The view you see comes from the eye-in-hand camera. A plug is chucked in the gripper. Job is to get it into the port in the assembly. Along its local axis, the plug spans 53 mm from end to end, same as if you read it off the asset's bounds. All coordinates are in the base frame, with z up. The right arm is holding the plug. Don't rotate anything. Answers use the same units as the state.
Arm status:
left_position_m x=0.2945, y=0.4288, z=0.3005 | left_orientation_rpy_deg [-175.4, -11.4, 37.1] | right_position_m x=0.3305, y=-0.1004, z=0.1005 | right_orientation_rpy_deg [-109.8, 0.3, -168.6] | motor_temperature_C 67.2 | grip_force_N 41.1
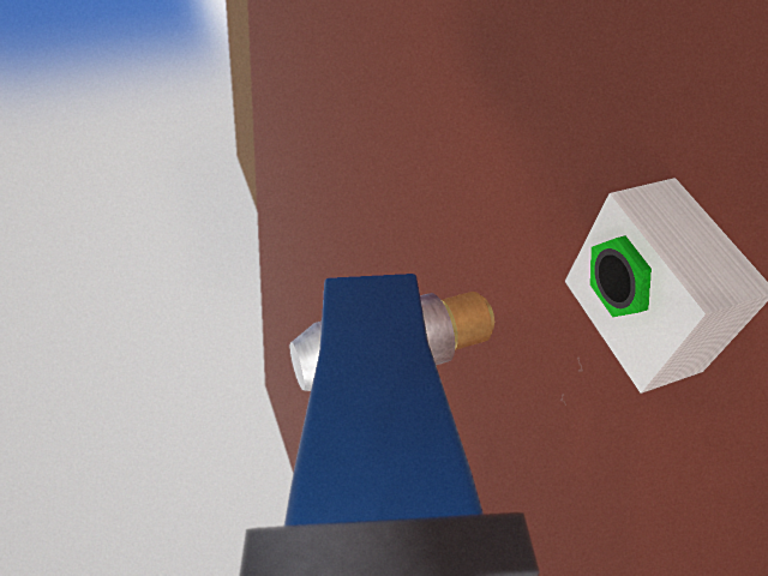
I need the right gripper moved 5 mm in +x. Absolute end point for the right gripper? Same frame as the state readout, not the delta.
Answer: x=0.3355, y=-0.1004, z=0.1005
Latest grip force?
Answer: 41.1 N
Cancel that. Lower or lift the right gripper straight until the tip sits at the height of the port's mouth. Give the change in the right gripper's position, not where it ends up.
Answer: x=0.0000, y=0.0000, z=-0.0422
